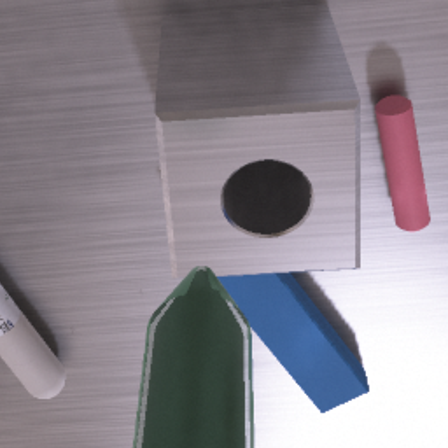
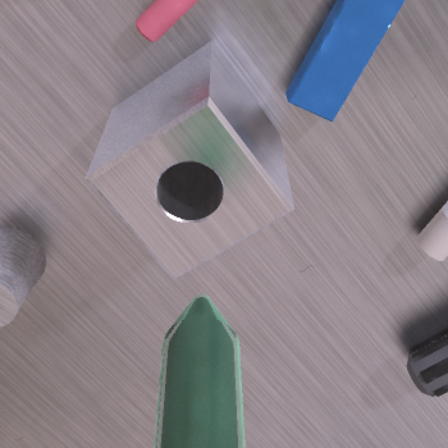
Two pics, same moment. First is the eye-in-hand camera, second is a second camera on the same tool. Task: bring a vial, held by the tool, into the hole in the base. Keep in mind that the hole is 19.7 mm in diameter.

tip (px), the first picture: (201, 275)
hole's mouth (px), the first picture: (267, 199)
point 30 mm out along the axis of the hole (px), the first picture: (278, 286)
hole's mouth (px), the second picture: (189, 192)
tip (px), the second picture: (201, 301)
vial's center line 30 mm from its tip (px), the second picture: (200, 390)
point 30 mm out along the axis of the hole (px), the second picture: (184, 250)
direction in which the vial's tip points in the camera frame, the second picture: [0.01, -0.45, 0.89]
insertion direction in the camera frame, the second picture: [0.03, -0.42, 0.91]
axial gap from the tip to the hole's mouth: 31.5 mm
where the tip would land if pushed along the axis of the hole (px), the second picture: (204, 235)
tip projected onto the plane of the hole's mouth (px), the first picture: (200, 184)
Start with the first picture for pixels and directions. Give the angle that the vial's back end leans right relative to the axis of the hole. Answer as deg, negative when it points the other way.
-2
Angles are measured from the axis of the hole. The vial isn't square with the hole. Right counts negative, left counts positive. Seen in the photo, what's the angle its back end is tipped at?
2°
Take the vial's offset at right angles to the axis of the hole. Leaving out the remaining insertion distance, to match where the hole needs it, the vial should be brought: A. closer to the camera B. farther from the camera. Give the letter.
B
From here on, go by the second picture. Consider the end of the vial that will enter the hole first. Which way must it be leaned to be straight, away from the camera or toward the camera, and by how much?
Away from the camera, 2°
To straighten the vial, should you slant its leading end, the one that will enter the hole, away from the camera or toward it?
away
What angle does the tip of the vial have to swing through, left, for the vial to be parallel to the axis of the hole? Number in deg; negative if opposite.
-1
